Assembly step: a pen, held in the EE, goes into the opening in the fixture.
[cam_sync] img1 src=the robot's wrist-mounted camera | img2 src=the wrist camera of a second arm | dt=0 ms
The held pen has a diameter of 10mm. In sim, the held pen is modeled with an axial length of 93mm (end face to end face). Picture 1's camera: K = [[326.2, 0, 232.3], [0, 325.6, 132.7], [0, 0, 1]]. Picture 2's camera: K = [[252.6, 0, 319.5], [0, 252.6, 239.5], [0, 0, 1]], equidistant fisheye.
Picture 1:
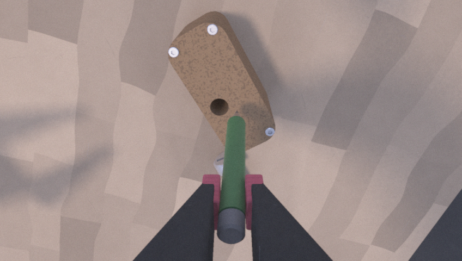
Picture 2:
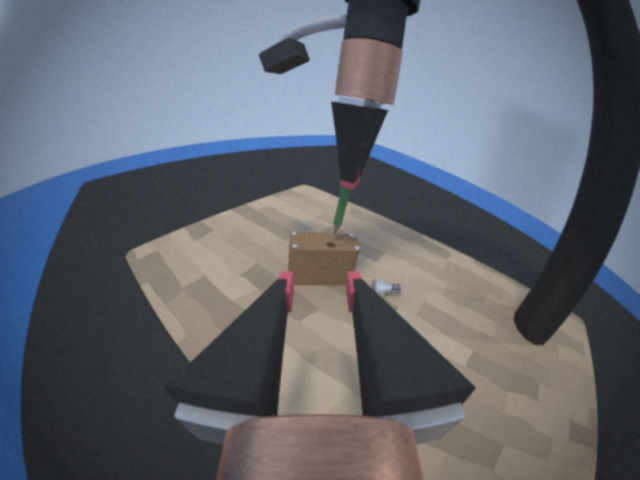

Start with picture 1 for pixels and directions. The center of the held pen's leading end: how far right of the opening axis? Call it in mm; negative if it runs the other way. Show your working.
Leading end at [236, 112], opening at [219, 107]
Gap along the axis ≈ 9.1 mm
Pushed straight in, it lands at [236, 106]
Its miss has a component of 17.3 px right
Scale that way ≈ 1.63 px/mm
Offset = 17.3 / 1.63 = 10.6 mm
Final answer: 10.6
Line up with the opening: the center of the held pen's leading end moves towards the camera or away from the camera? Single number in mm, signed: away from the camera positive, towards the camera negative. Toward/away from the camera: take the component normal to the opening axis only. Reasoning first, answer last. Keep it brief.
Picture 1: leading end at [236, 112], opening at [219, 107]
Picture 2: leading end at [334, 233], opening at [331, 244]
Let g be the gap along the axis, d the offset away from picture 1's camera, and s the offset to the right in picture 1
s ≈ 10.6 mm
In picture 1 it looks 1.8 mm out along the axis: 0.38 g + 0.92 d - 0.06 s = 1.8
In picture 2 it looks 13.3 mm out along the axis: 0.84 g - 0.16 d + 0.53 s = 13.3
Solving: g = 8.9 mm, d = -1.0 mm
Final answer: 1.0
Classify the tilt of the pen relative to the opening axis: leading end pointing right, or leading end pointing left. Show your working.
Leading end at [236, 112]
50 mm back along its center line: [234, 162]
If it were straight, that would be at [238, 155]
The difference has a component of 3.2 px left
At about 2.2 px/mm, that's 3.2 / 2.2 = 1.5 mm
Its tail end leans asin(1.5 / 50) = 2° that way, so its leading end points right
Final answer: Right
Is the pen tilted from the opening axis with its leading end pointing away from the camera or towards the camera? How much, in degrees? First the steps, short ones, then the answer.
If it were straight, the pen would be seen about 23° from end-on
It's seen about 27° from end-on
Its tail end leans 27 - 23 = 4° away from the camera, so its leading end points towards the camera
Final answer: Towards, 4°
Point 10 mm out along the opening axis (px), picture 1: [218, 113]
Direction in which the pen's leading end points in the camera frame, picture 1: [0.03, -0.52, 0.86]
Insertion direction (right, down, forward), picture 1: [0.00, -0.45, 0.89]
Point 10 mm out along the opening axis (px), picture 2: [332, 237]
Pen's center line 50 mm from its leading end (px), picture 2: [344, 196]
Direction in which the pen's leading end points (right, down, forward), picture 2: [-0.17, 0.79, 0.58]
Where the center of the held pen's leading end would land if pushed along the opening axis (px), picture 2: [333, 240]
